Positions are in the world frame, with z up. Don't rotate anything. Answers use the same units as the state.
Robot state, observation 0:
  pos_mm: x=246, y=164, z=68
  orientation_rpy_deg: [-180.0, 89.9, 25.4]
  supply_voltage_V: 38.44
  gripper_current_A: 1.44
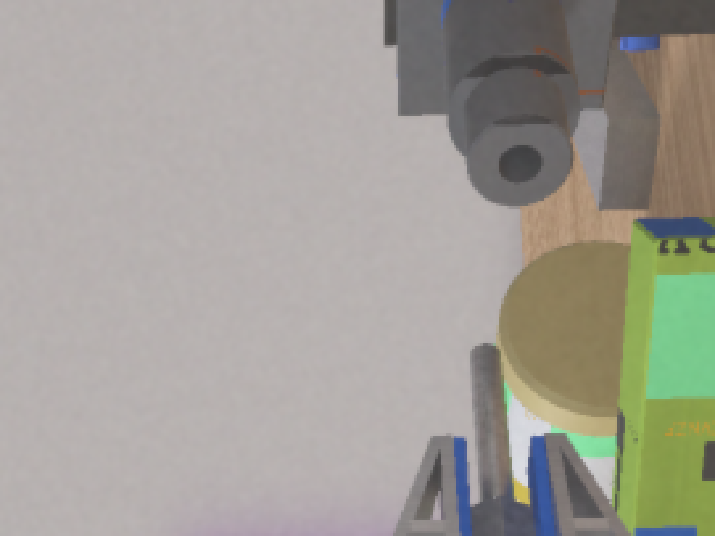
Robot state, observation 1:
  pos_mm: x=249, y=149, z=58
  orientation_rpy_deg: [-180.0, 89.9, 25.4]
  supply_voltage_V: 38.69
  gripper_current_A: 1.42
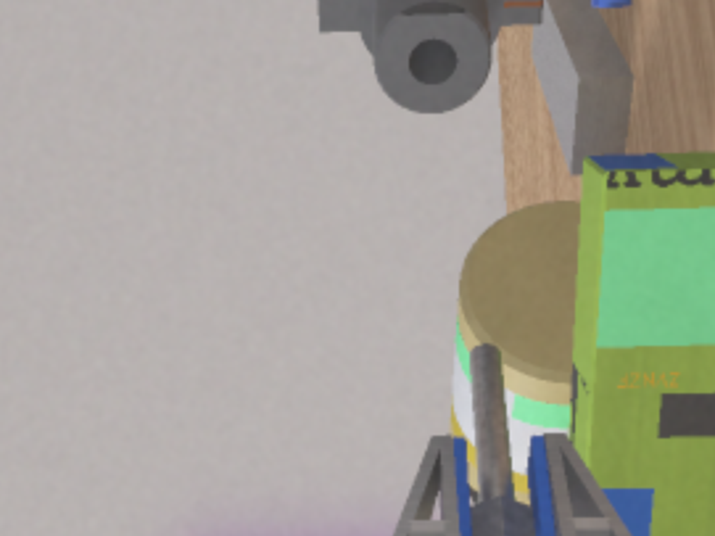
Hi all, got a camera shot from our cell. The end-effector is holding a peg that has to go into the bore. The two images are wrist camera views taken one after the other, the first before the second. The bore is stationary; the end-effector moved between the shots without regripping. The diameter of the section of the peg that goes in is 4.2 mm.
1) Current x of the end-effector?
249

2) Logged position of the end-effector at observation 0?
x=246, y=164, z=68
